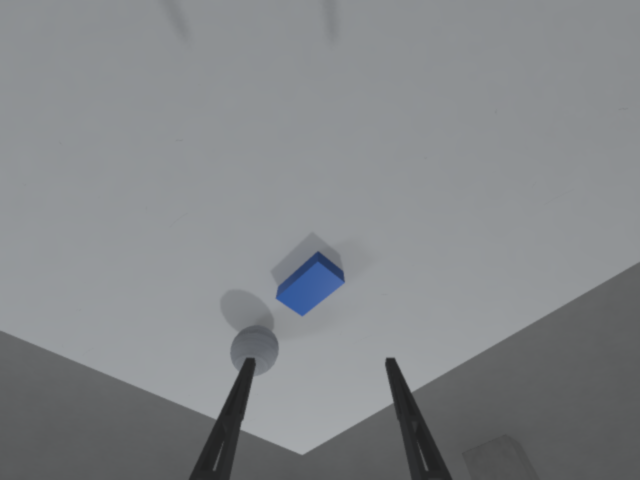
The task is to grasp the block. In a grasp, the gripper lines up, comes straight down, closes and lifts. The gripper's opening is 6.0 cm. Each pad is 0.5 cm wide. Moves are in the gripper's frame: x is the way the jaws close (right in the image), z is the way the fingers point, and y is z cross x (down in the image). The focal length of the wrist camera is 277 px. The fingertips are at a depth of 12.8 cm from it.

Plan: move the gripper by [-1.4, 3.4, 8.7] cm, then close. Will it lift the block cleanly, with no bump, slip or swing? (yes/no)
yes
